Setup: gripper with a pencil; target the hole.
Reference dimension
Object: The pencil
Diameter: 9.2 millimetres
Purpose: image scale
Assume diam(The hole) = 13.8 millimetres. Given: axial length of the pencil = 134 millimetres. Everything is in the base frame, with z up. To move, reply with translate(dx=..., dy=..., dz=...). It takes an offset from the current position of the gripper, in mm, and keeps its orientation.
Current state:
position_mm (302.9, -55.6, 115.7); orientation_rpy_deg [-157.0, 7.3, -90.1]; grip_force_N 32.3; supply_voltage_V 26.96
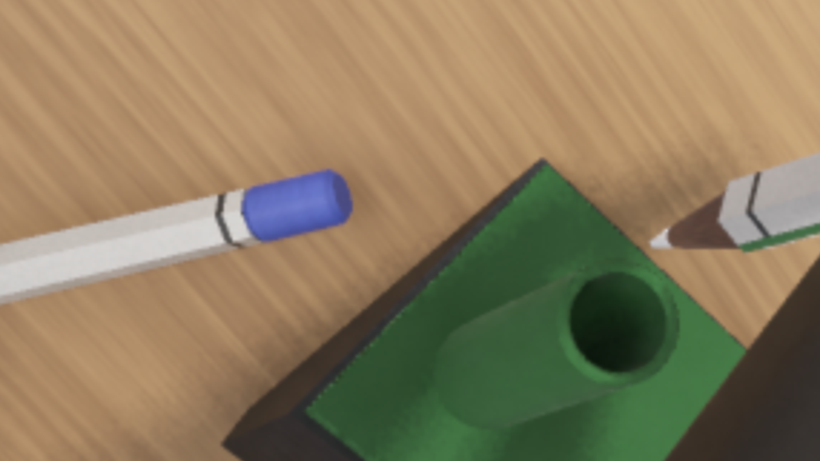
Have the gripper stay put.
translate(dx=0.0, dy=0.0, dz=0.0)
